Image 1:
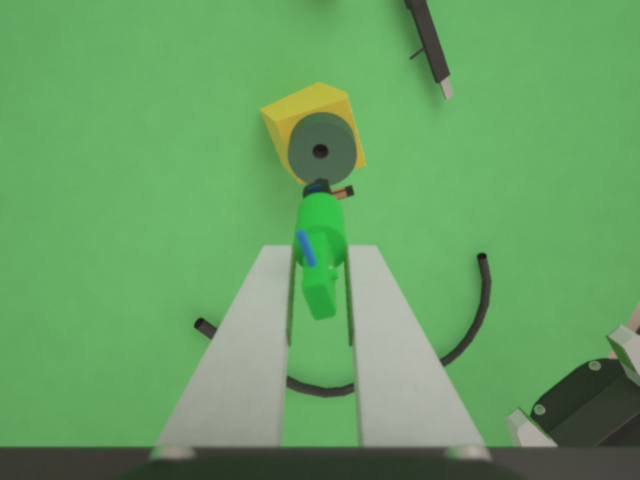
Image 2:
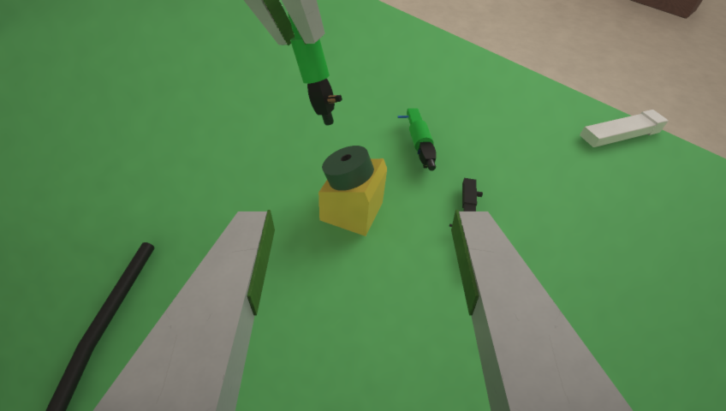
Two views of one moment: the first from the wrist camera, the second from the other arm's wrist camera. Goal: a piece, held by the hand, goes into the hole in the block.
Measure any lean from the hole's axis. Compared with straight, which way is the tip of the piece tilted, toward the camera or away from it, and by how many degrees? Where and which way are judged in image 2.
Toward the camera, 5°
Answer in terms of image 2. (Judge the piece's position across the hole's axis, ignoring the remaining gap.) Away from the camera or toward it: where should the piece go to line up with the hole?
Away from it
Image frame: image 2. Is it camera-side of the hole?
Yes.
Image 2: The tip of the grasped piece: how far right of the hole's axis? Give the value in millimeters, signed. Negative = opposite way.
-1.0
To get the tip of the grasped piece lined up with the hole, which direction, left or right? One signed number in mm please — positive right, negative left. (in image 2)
1.0
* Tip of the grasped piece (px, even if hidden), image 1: [320, 184]
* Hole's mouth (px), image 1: [320, 151]
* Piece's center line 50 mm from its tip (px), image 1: [319, 266]
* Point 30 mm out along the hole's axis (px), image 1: [320, 192]
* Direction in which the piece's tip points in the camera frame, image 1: [0.01, -0.49, 0.87]
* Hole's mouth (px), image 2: [345, 157]
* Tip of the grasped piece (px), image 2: [329, 123]
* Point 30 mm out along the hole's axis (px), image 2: [325, 109]
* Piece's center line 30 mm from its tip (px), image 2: [312, 64]
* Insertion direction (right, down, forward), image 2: [0.32, 0.74, 0.60]
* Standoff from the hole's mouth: 22.3 mm
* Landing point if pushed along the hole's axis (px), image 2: [344, 159]
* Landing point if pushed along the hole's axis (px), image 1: [320, 154]
